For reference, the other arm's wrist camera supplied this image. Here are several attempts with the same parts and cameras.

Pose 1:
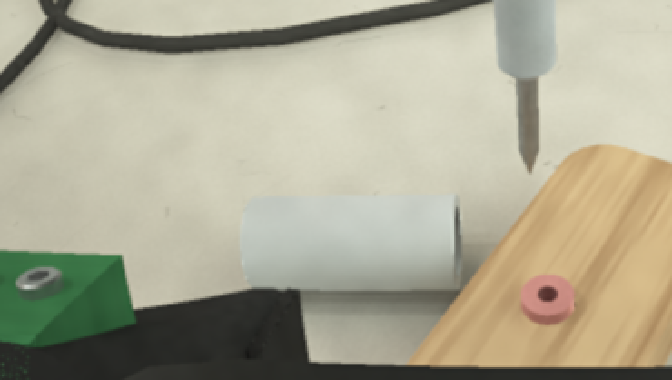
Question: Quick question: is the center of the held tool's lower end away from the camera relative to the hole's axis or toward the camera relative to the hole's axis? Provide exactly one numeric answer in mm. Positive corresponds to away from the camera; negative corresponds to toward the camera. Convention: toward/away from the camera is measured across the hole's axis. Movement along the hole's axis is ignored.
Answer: 2
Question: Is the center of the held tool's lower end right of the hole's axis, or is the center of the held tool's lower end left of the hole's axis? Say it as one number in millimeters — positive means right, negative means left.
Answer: -2
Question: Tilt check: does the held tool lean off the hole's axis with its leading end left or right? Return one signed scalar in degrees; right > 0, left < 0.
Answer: 0.0
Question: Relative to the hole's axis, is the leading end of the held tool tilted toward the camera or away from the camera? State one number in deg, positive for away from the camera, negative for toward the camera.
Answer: 0.0
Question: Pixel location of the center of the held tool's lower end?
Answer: (529, 172)

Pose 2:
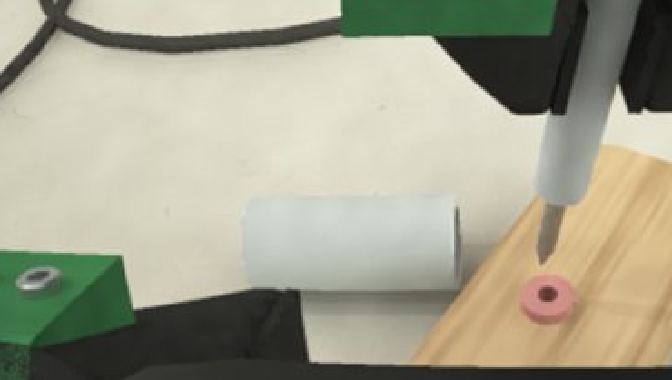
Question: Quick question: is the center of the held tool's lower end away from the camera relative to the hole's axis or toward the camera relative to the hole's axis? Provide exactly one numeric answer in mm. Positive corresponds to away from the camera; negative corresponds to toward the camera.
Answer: 1
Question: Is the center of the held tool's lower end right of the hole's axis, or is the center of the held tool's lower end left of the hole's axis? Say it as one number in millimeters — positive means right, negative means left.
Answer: -1
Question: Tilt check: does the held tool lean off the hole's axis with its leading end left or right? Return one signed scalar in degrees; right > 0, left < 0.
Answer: -8.9
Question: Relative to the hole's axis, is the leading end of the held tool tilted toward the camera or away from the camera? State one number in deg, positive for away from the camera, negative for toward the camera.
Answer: 6.8
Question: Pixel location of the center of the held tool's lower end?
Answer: (541, 264)

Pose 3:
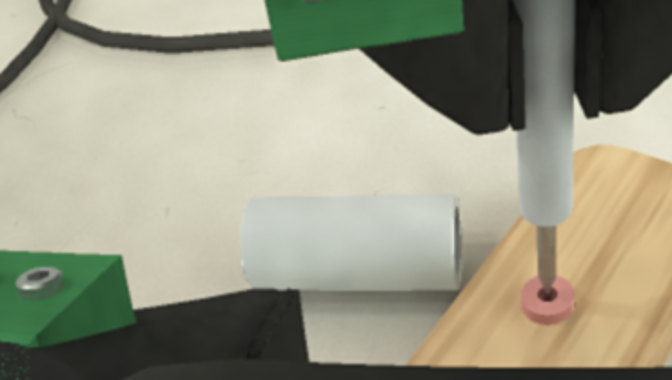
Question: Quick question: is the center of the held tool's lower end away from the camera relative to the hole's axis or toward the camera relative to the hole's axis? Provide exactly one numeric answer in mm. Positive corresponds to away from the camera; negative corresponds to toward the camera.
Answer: 0
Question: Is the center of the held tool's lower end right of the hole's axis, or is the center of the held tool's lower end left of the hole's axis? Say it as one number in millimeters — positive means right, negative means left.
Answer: 0
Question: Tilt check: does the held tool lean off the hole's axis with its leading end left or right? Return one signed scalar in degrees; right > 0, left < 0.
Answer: 0.0
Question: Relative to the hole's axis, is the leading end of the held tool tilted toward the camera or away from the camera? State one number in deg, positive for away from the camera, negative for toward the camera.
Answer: 0.0
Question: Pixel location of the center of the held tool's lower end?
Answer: (547, 293)

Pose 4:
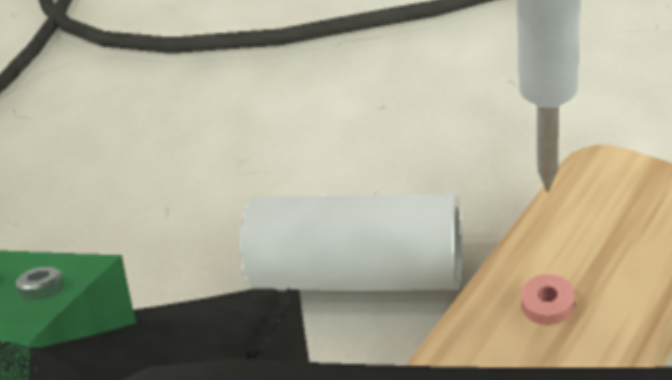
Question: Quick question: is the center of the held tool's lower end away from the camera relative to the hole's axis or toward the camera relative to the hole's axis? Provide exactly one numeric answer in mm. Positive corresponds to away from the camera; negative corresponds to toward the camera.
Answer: 1
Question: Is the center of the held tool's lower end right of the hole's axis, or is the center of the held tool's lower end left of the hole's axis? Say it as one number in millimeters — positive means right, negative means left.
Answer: 0
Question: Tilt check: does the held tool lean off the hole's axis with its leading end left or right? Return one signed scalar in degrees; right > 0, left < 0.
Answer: -0.7
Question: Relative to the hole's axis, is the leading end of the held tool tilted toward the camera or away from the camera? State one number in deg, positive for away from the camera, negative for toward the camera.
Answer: 2.9
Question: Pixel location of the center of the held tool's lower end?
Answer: (547, 191)
